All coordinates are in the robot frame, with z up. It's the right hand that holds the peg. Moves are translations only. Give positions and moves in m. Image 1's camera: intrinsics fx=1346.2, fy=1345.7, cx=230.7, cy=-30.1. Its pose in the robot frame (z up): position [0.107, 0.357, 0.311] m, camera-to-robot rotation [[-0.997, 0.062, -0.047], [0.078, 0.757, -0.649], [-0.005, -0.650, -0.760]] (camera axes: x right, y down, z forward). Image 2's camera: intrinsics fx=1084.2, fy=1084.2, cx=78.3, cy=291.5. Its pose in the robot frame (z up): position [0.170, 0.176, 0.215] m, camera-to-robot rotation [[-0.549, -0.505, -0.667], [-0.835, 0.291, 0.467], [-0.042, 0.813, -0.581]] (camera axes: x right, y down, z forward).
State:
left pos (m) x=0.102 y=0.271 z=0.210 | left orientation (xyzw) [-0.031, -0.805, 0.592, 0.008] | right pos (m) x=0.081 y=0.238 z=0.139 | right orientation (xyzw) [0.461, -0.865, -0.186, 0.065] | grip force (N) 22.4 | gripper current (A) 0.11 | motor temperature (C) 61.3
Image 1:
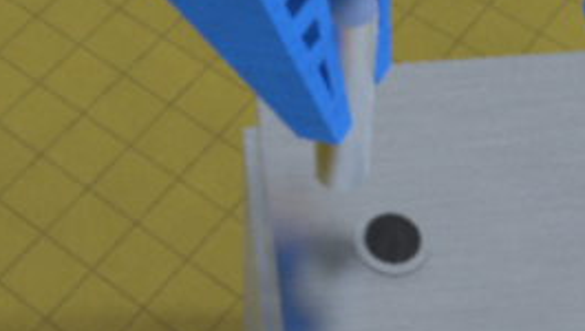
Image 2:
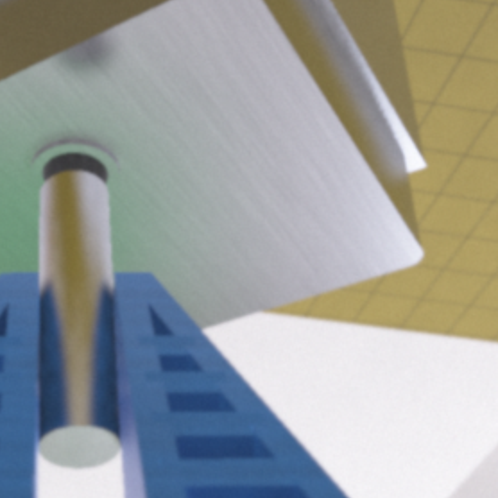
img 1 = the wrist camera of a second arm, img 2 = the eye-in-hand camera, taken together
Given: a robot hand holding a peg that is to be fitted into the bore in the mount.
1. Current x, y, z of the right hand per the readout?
x=0.081 y=0.238 z=0.139
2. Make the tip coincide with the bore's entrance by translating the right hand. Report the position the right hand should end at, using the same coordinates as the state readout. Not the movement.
x=0.072 y=0.244 z=0.126
